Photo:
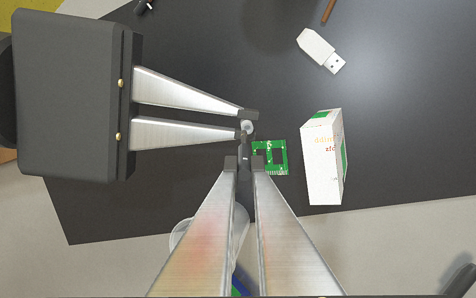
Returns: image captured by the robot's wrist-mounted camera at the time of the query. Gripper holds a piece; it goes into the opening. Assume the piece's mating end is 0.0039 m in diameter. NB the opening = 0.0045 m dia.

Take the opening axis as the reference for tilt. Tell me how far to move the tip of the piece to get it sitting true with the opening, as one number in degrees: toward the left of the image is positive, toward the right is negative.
2°
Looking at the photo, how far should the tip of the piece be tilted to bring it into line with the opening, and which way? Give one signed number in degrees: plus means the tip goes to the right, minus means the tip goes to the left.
-2°
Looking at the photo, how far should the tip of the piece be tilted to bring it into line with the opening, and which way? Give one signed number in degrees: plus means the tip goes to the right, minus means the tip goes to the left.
-2°
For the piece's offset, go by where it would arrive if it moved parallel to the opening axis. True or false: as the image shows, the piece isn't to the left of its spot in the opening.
False
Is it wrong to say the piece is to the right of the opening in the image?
Yes
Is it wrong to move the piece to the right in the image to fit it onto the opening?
No
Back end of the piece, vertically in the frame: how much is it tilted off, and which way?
10°, down
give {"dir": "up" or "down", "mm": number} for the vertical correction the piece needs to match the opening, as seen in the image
{"dir": "up", "mm": 1.4}
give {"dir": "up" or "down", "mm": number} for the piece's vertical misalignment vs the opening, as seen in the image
{"dir": "down", "mm": 1.4}
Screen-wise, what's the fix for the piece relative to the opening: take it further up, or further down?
Take it further up on the screen.
